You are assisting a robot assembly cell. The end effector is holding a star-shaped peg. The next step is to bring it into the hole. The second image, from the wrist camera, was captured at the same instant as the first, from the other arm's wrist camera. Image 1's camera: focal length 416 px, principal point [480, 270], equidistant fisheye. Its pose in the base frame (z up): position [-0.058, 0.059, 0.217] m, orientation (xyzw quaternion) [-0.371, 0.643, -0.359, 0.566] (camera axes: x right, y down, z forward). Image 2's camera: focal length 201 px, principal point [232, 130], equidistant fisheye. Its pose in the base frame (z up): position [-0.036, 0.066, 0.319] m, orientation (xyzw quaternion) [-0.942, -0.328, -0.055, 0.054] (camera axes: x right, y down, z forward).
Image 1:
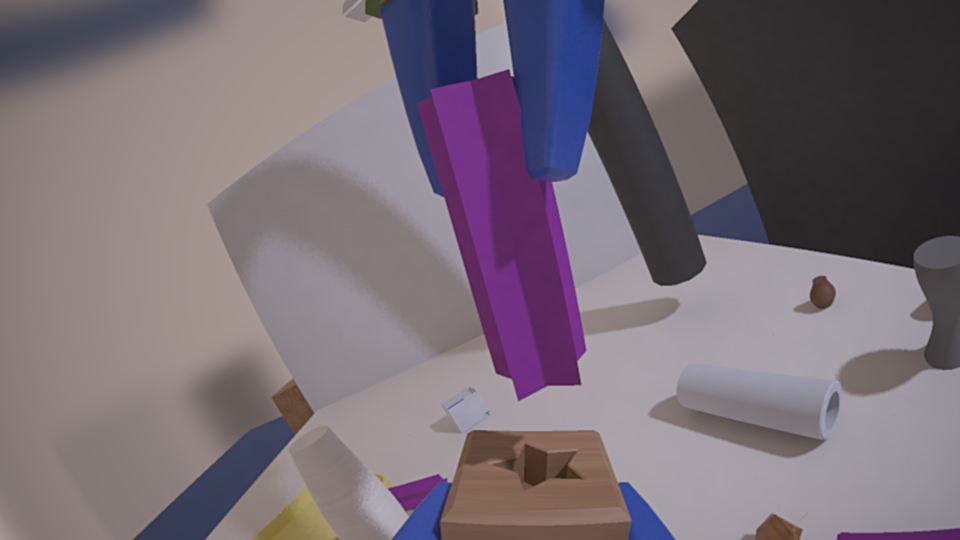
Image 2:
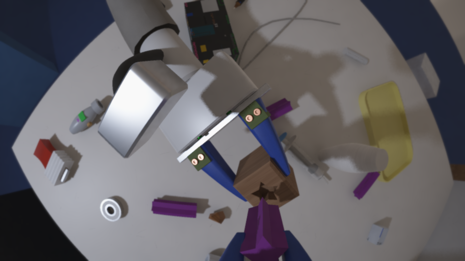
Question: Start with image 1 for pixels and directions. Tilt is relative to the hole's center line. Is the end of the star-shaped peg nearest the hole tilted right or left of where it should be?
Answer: right
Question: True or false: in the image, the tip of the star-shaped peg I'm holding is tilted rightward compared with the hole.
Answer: True
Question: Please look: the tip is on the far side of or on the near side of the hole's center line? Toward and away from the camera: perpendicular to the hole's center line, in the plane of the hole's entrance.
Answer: Near side
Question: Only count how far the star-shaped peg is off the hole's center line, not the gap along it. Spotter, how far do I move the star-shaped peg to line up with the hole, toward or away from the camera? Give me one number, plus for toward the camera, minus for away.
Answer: -2.1 mm
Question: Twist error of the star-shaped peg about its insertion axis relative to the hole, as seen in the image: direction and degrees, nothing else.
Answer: clockwise 13.6°
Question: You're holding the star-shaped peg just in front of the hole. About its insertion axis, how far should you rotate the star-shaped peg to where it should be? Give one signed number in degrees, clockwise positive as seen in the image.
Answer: -13.6°
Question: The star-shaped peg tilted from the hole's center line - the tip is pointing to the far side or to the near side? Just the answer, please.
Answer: Far side
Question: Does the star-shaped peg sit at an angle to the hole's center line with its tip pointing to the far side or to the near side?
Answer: Far side
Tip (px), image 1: [543, 370]
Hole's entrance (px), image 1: [540, 463]
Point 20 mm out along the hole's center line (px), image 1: [542, 390]
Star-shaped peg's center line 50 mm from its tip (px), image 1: [487, 146]
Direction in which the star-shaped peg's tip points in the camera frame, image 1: [0.26, 0.92, 0.29]
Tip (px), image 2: [263, 211]
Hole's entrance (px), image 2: [265, 193]
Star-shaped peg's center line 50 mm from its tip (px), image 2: [264, 244]
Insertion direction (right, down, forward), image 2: [0.15, -0.29, 0.94]
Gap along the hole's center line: 25.7 mm
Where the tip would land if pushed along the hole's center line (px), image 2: [264, 192]
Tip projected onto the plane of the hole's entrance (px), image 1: [540, 468]
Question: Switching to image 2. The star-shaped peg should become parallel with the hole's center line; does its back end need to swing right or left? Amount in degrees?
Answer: Left, 1.3 degrees
